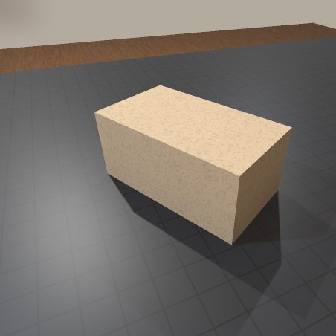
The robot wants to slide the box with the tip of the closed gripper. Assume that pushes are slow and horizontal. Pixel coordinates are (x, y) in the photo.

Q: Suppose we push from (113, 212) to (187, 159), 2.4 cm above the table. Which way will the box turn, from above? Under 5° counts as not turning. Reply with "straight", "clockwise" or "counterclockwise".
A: straight
